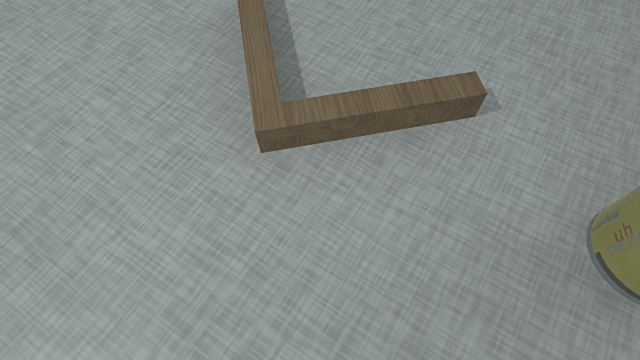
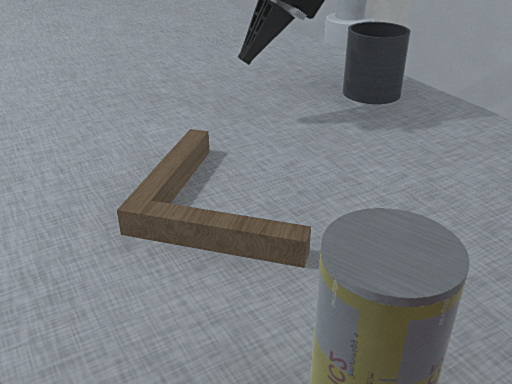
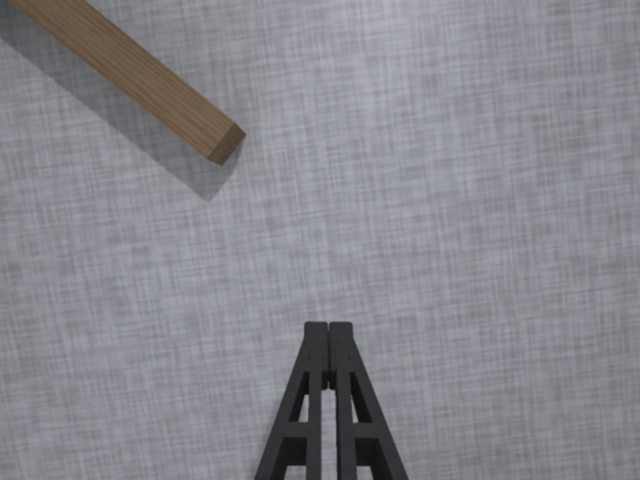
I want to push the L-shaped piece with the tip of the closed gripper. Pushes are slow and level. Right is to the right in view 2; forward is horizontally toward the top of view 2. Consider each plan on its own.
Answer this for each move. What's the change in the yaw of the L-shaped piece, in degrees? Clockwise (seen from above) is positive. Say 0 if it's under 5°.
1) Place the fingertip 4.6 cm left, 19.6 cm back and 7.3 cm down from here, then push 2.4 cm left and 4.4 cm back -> 0
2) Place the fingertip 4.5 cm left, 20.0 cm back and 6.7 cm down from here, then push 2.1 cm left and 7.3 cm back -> 0
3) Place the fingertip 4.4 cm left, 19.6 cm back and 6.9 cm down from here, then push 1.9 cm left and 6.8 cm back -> 0
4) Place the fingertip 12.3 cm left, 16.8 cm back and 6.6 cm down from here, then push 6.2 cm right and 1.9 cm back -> 0
